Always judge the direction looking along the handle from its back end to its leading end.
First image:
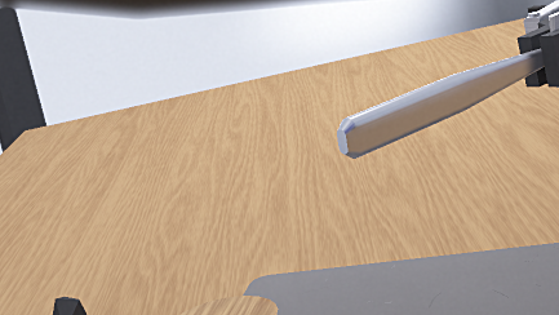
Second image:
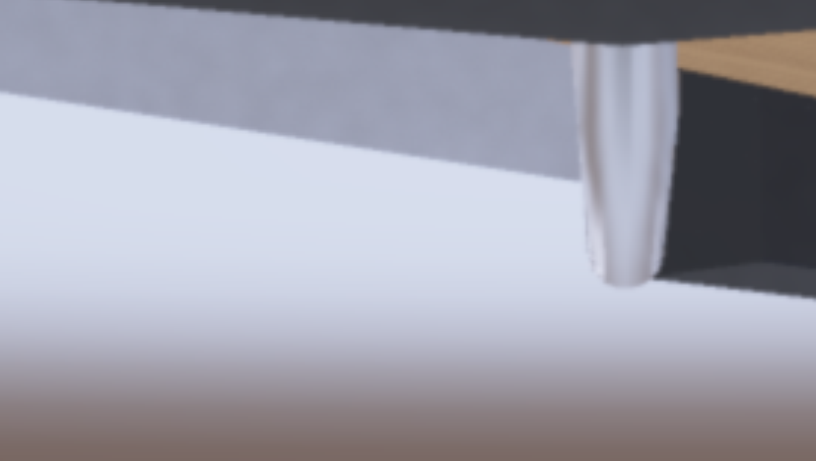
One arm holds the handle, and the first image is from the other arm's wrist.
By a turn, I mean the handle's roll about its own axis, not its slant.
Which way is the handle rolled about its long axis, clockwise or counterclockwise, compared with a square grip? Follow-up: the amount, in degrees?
4.7° counterclockwise

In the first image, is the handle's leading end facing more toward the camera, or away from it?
Toward
